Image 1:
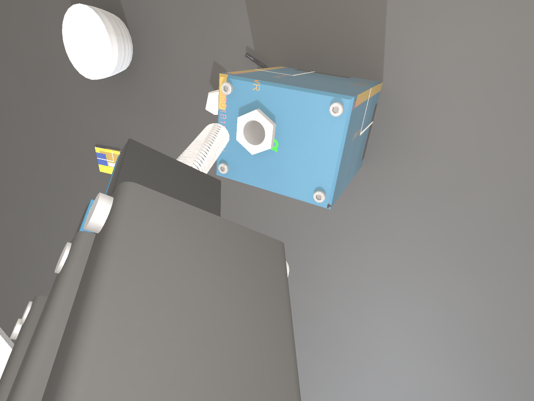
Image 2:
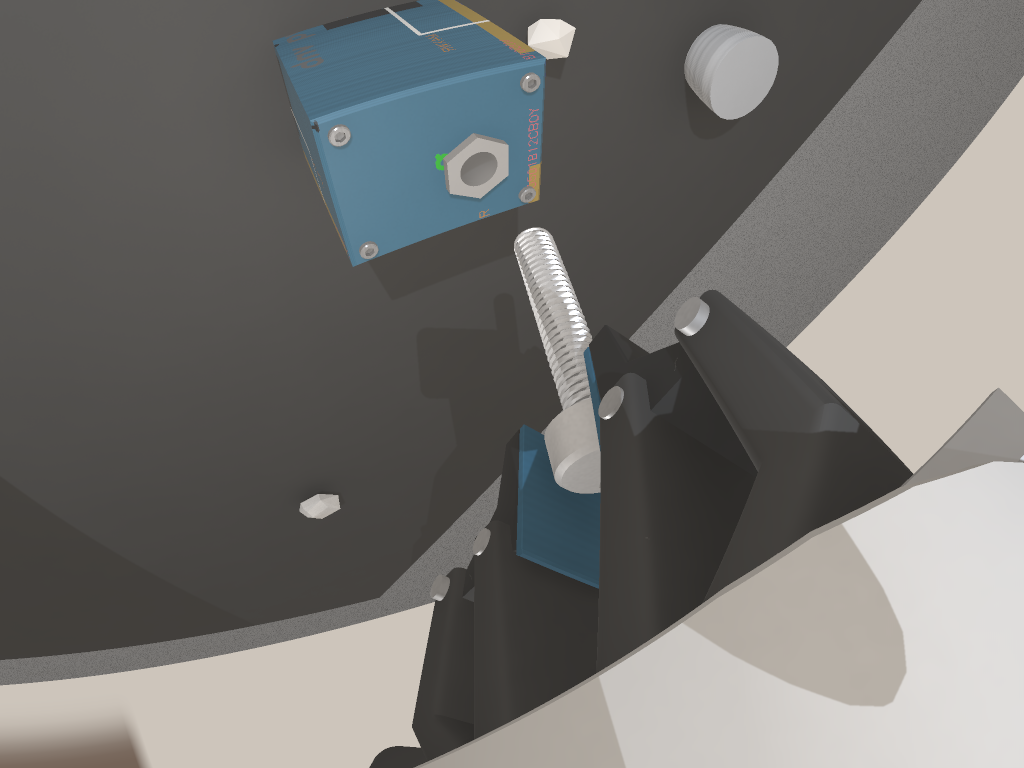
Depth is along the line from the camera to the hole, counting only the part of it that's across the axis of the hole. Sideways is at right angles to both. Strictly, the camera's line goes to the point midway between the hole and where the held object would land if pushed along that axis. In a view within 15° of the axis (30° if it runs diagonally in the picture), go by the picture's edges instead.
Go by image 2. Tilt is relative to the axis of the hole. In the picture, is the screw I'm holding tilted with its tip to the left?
No
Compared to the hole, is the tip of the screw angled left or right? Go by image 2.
Right.
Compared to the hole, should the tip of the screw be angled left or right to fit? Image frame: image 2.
Left.
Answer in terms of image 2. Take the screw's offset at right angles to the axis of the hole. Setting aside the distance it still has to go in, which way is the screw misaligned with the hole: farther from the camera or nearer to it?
Farther
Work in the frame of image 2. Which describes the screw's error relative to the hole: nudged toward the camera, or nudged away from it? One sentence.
It's nudged away from the camera.
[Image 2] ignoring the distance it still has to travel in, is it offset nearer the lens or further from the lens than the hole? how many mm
further from the lens, 4.7 mm
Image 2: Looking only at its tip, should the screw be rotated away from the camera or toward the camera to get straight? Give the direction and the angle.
Toward the camera, 14°
